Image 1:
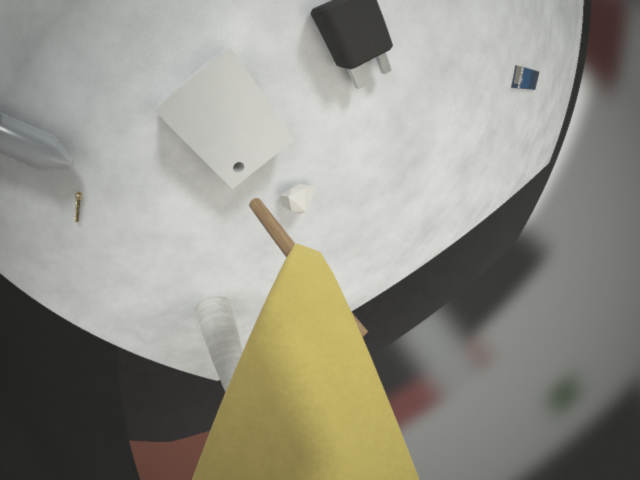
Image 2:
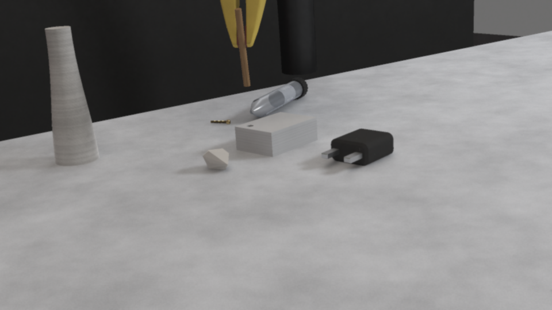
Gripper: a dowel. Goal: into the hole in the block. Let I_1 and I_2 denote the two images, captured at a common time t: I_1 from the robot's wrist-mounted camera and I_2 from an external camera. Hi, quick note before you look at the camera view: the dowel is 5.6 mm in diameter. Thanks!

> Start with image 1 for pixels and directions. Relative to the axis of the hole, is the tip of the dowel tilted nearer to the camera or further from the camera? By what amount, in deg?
Nearer, 7 degrees
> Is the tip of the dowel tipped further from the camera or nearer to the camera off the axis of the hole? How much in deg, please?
Nearer, 7 degrees
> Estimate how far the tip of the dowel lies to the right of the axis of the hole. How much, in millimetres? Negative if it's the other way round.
-0.2
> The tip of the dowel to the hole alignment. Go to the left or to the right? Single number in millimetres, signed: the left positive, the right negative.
-0.2
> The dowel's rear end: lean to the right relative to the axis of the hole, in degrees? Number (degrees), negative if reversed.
8
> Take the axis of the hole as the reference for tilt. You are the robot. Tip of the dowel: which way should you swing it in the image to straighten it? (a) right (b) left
a
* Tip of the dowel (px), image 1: [255, 203]
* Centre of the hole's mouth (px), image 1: [238, 167]
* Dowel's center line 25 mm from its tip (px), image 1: [284, 242]
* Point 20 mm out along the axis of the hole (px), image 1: [246, 185]
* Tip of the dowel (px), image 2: [247, 85]
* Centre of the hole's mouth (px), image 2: [250, 125]
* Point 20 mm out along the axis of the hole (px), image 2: [248, 103]
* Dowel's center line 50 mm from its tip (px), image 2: [240, 29]
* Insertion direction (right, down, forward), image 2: [0.06, 0.96, 0.29]
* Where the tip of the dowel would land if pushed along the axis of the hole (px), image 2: [250, 125]
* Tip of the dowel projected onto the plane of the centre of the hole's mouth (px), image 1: [238, 167]
